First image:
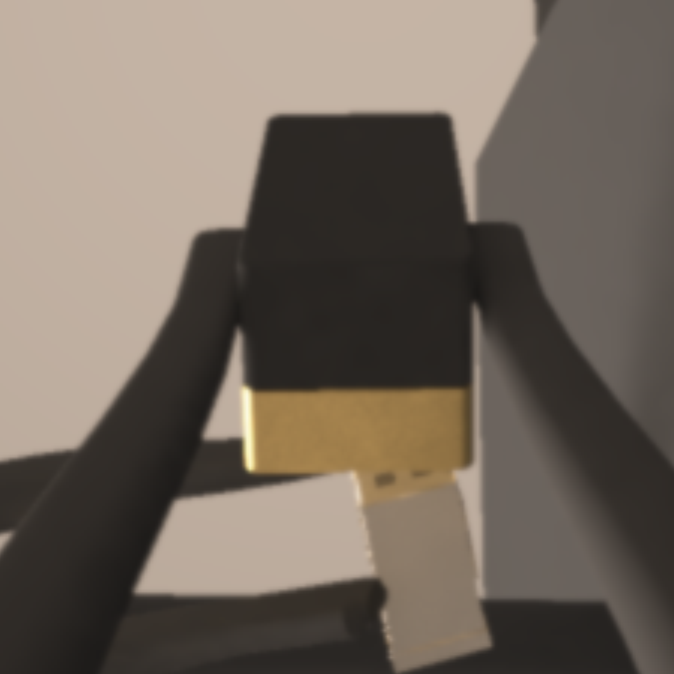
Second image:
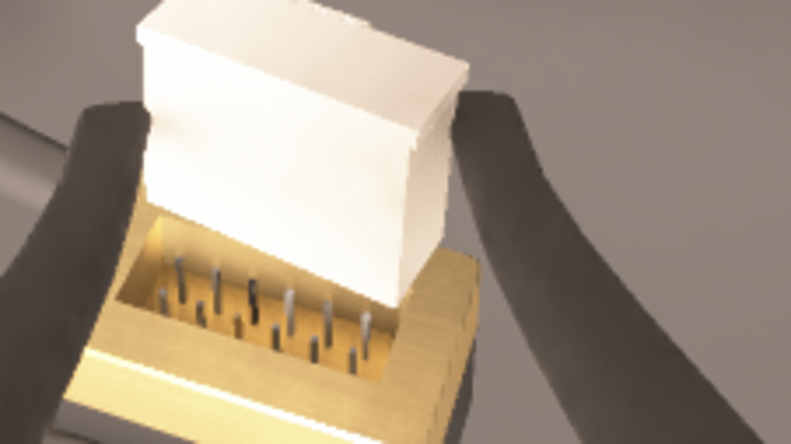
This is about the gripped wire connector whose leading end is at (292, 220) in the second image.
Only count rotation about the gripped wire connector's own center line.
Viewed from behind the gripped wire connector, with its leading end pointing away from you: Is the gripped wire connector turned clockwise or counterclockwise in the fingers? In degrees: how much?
clockwise, 30°
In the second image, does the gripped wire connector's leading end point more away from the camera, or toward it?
away
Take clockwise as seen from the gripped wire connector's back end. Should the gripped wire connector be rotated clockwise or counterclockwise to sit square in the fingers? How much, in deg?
counterclockwise, 30°
